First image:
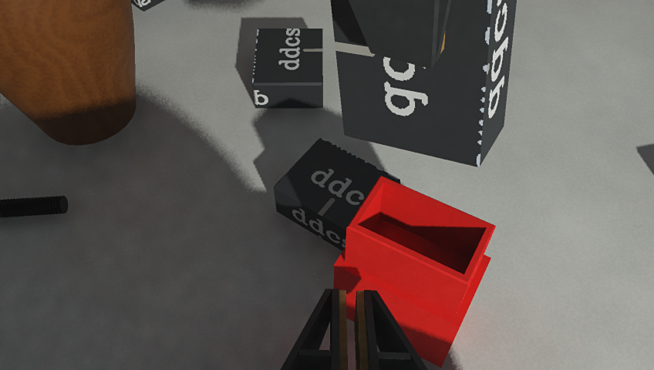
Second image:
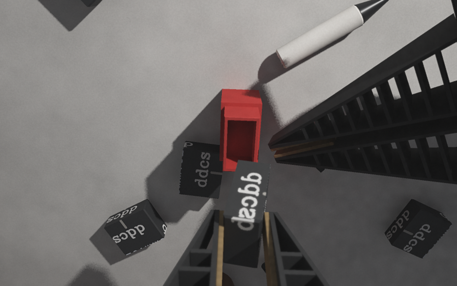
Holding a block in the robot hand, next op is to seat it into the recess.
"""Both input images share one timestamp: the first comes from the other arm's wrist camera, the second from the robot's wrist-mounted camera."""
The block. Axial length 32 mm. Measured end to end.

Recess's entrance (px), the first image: [421, 225]
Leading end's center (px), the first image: [422, 133]
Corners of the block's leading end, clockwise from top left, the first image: [377, 106], [498, 130], [476, 166], [349, 136]
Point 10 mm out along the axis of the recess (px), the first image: [427, 200]
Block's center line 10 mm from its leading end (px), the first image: [422, 85]
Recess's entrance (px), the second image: [240, 145]
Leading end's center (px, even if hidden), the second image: [252, 184]
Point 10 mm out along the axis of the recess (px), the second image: [241, 153]
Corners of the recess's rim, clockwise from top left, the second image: [227, 120], [256, 121], [253, 169], [225, 168]
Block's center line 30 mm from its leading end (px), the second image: [241, 240]
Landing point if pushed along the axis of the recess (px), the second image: [249, 150]
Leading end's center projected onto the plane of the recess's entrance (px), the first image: [402, 234]
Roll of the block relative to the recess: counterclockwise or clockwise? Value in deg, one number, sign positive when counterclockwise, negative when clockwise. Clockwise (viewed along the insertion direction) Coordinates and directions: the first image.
0
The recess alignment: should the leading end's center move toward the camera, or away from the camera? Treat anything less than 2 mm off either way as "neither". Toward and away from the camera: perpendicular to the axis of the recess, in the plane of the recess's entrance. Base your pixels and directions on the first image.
Away
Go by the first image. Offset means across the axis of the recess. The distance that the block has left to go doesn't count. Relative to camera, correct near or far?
Far
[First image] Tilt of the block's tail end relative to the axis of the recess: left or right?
Left
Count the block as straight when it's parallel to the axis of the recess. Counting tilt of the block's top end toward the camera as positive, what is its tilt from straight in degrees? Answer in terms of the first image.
-13°
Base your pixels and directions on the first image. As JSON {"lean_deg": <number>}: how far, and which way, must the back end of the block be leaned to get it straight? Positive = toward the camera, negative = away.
{"lean_deg": 13}
